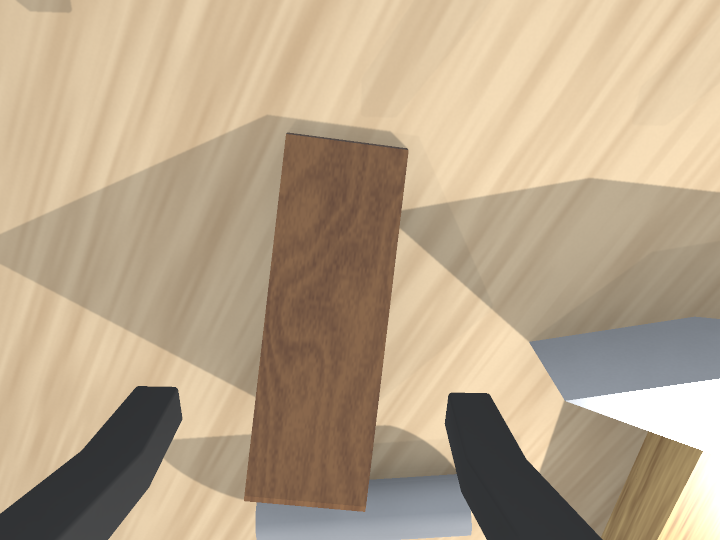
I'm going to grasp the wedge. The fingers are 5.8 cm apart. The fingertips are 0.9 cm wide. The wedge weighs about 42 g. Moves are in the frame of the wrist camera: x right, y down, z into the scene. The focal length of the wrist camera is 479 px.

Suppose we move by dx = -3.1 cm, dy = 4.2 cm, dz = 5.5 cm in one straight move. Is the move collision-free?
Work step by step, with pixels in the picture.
Path of the gripper's tip: (314, 407) to (237, 486)
Height above the table: 5.2 cm to 1.9 cm
After 4.0 cm, a finger hits the wedge at (371, 449).
Answer: No.
